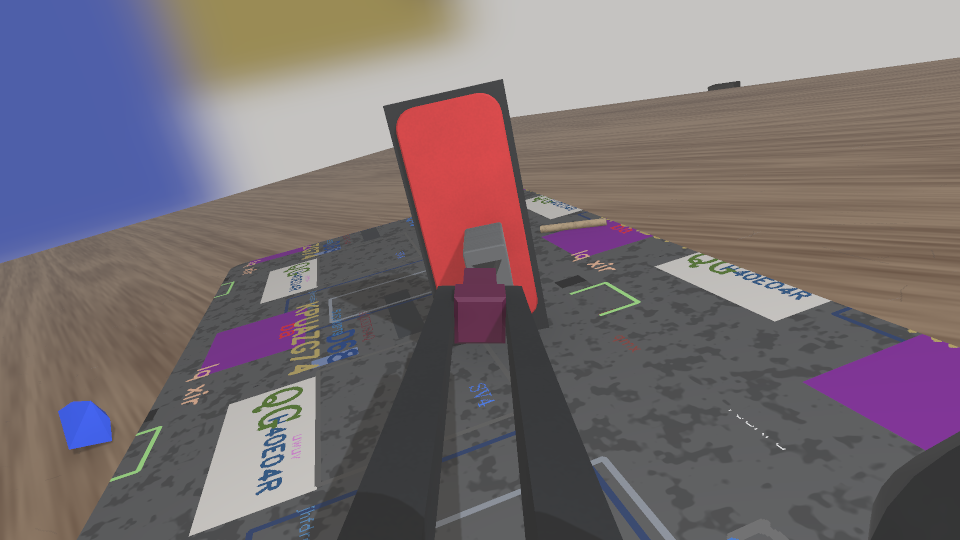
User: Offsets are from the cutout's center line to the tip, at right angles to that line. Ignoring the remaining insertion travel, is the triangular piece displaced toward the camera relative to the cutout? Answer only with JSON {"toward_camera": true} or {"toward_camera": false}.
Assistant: {"toward_camera": true}
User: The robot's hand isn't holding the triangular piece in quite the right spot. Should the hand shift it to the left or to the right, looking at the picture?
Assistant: It should shift it to the right.
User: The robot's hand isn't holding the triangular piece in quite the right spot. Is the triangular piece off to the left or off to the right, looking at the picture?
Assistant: It's off to the left.
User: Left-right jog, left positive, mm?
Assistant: -2.8 mm
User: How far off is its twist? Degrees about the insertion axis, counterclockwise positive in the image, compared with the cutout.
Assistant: -12
